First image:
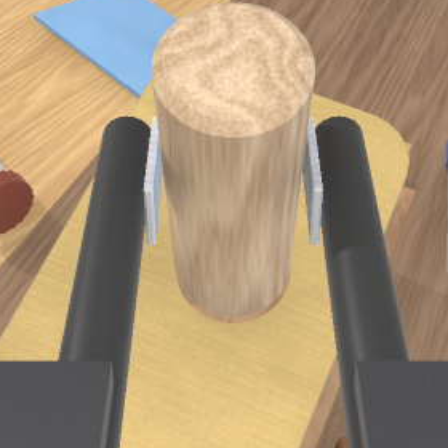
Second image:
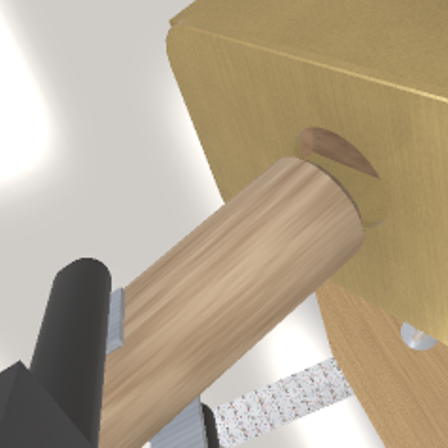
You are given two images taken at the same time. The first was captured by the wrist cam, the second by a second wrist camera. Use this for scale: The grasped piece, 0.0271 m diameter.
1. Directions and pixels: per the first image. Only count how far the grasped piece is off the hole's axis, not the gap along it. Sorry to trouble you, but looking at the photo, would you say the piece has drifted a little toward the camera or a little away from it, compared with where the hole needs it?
toward
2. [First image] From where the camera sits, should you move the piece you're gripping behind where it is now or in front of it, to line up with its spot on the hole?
Behind
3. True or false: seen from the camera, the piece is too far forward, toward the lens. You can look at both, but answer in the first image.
True
